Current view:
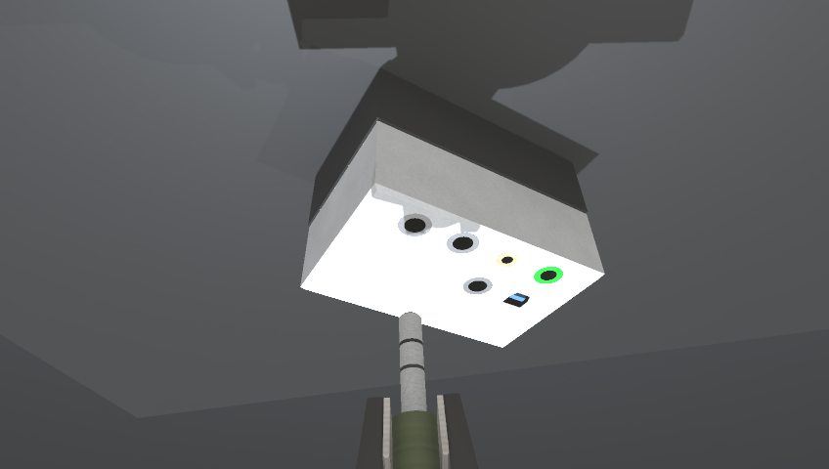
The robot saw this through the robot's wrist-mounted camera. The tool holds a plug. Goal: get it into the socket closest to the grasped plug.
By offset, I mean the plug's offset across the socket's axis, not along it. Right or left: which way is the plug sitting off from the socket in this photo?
left
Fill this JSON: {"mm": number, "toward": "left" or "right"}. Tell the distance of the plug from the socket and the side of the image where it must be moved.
{"mm": 1.9, "toward": "right"}
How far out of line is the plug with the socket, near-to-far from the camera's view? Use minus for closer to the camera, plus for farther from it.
+2.2 mm
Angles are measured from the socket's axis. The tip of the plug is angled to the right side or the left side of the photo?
It is angled to the left side.
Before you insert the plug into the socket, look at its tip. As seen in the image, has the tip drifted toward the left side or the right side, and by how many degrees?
The left side, 2 degrees
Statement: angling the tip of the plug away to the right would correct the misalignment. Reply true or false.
true
